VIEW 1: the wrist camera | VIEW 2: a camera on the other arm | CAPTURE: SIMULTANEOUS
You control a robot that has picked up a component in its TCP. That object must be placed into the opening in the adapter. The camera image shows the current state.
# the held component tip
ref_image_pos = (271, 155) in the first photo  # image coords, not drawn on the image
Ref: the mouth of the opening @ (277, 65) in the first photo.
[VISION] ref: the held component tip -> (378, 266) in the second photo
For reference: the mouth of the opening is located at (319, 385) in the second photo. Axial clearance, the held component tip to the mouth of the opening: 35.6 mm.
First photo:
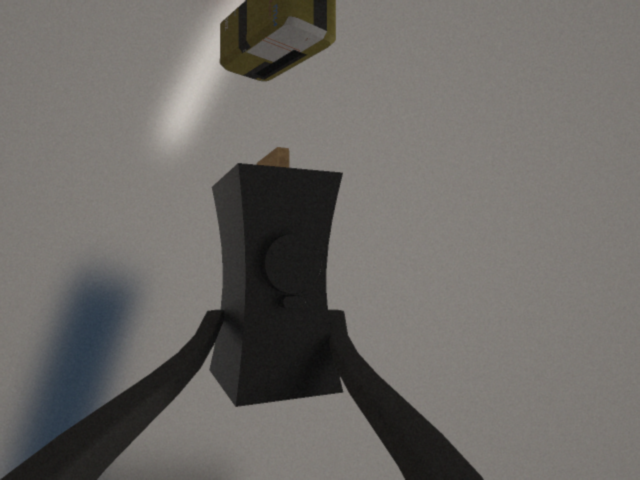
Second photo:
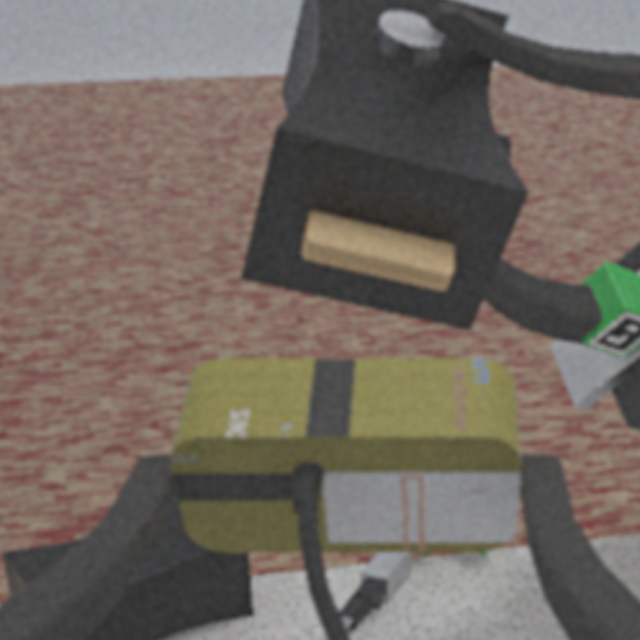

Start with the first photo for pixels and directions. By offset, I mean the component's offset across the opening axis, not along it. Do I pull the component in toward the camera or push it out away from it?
Push it out away from the camera, 9.2 mm.
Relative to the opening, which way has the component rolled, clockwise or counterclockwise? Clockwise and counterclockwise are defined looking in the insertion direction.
counterclockwise
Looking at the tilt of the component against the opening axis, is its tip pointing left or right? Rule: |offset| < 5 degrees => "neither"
neither
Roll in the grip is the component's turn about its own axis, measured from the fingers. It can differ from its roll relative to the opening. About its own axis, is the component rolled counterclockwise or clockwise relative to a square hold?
clockwise
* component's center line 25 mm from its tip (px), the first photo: (271, 229)
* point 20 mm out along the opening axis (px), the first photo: (277, 119)
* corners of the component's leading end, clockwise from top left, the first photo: (256, 162), (277, 146), (288, 148), (266, 163)
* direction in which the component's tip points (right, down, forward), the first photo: [0.00, -1.00, 0.05]
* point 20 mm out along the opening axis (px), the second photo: (330, 294)
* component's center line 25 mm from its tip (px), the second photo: (383, 183)
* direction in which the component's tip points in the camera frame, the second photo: [0.00, 0.64, -0.77]
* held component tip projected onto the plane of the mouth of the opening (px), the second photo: (367, 419)
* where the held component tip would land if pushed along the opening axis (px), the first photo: (272, 53)
